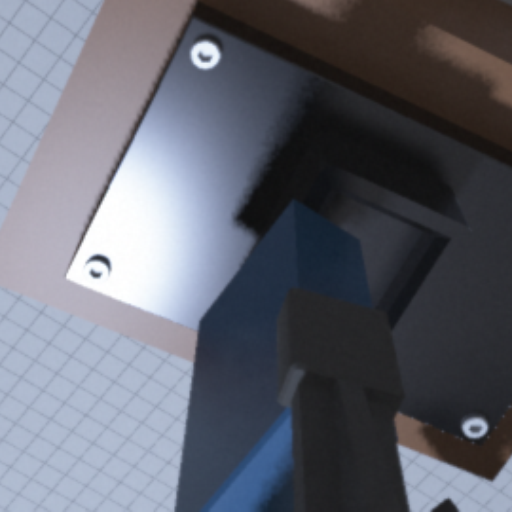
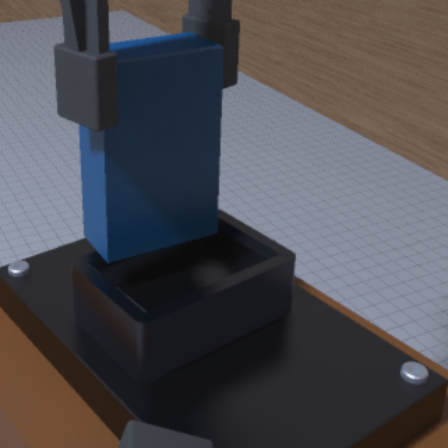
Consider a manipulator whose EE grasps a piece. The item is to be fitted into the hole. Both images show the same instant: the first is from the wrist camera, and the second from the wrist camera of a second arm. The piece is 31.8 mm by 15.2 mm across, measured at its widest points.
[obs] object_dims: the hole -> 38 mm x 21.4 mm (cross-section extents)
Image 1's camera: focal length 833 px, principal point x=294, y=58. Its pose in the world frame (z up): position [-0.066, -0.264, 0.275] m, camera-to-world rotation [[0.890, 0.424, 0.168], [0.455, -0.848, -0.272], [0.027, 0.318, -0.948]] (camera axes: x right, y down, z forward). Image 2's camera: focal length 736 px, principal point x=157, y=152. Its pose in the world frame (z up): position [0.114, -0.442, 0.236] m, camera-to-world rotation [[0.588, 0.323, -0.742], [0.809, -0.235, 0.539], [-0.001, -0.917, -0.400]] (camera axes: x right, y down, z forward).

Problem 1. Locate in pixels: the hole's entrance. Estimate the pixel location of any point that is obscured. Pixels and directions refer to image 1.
x=340, y=298
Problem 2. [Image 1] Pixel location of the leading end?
x=278, y=278
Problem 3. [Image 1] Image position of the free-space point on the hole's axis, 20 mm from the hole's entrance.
x=350, y=367
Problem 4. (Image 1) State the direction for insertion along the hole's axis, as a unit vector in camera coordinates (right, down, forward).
[-0.03, -0.32, 0.95]
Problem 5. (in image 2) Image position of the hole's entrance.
x=184, y=258
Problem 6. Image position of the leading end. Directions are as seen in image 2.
x=150, y=236
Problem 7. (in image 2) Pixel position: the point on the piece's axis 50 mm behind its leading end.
x=149, y=51
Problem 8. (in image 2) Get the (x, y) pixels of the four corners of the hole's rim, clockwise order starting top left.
x=97, y=263, x=214, y=220, x=269, y=253, x=147, y=305
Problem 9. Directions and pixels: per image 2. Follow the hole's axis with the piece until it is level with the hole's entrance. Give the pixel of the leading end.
x=150, y=238
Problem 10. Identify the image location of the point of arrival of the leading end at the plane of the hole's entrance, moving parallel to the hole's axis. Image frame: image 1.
x=278, y=276
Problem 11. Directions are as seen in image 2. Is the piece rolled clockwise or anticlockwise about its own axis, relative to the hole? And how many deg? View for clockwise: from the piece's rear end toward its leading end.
clockwise, 8°
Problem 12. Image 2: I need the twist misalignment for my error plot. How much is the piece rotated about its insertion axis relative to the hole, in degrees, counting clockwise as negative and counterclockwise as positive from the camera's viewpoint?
-8°
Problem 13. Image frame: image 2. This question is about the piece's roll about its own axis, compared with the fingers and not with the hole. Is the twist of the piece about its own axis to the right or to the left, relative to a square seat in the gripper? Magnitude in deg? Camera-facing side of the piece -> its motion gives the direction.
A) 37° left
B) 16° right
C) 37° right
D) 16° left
D
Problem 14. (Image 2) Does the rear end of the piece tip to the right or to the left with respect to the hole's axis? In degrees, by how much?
0°
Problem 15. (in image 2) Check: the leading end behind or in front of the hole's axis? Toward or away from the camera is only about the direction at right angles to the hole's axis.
behind
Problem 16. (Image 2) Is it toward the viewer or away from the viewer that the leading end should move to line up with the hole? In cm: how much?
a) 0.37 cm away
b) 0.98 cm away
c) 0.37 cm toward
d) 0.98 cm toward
d
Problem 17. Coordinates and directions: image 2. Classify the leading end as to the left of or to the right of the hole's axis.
left
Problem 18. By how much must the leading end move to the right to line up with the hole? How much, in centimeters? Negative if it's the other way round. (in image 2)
0.87
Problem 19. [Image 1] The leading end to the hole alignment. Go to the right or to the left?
right
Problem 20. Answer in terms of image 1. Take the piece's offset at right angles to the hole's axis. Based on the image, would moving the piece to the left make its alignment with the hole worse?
Yes
